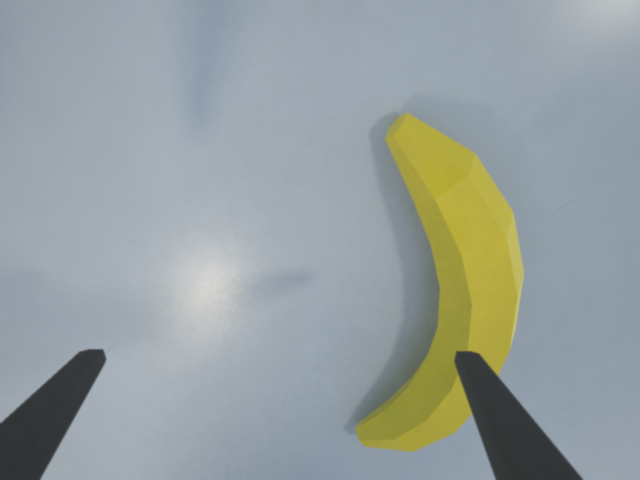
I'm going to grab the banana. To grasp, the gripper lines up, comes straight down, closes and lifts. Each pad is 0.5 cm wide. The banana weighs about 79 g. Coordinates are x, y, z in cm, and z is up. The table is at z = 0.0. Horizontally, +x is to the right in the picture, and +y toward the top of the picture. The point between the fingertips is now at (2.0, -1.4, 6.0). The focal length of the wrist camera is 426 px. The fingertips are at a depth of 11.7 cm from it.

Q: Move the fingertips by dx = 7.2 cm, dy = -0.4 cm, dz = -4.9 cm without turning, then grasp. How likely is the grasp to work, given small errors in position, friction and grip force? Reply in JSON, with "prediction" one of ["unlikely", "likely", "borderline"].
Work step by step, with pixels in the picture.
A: Open fingertips: (353, 272) and (604, 273)
Their height above the table: 1.1 cm
Way in: clear.
The fingers overlap it by 1.6 cm from their tips.
Width at the pads: 3.2 cm
Once gripped, the pads press on it about 10° from head-on.
Weight: about 79 g
Center of mass: (452, 324), 2.5 cm horizontally from the middle of where it's gripped
The pads can hold that.
Answer: {"prediction": "likely"}
